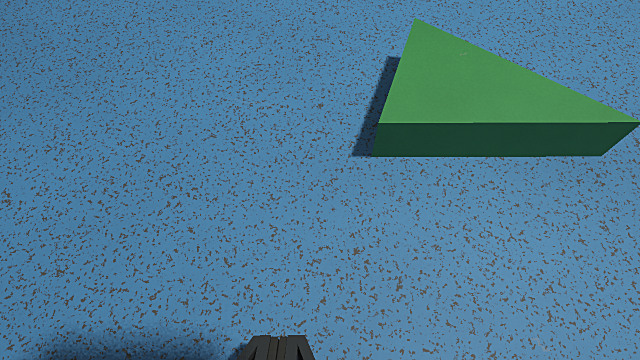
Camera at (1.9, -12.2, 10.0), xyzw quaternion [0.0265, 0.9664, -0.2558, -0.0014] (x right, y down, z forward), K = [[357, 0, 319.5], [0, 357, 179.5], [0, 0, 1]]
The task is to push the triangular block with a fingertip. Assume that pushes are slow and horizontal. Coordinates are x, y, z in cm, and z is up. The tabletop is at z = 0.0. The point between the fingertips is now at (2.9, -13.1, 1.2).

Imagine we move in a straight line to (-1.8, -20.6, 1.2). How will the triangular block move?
It slides, and turns clockwise by about 30° (seen from above).

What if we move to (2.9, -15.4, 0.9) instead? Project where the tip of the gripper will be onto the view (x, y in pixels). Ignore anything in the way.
(281, 249)
